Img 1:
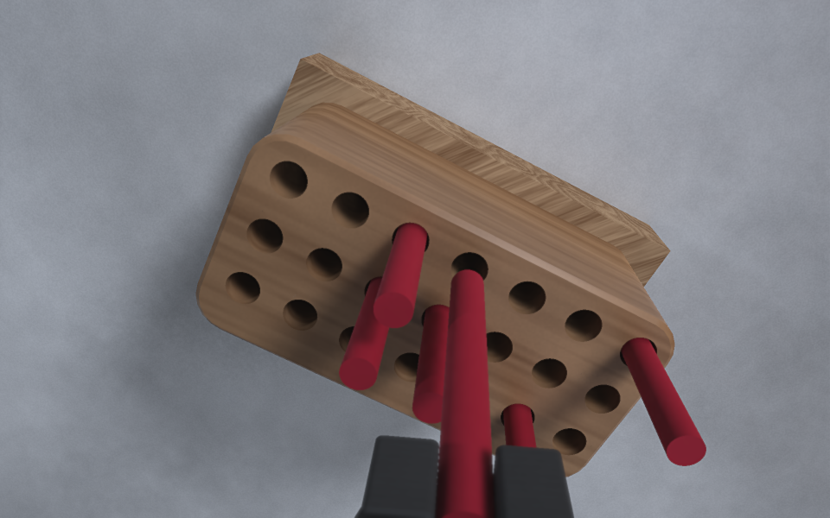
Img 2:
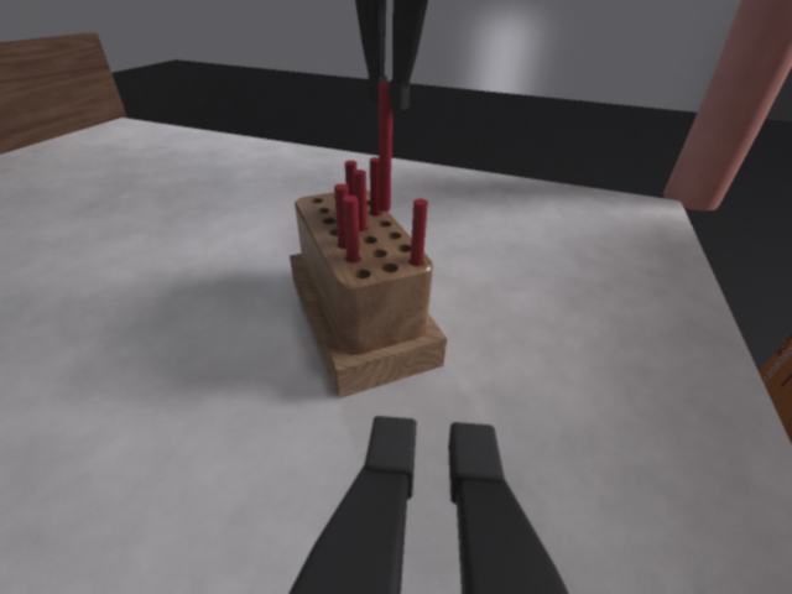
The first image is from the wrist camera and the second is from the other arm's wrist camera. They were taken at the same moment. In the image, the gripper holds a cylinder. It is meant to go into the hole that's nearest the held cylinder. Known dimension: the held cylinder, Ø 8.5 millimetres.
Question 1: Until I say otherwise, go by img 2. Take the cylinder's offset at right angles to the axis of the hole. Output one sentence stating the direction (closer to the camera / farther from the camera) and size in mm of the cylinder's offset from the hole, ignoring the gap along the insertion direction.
The cylinder is 1 mm farther from the camera.
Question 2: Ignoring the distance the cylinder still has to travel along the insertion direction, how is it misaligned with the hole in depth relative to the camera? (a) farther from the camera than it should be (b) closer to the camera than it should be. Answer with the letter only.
a
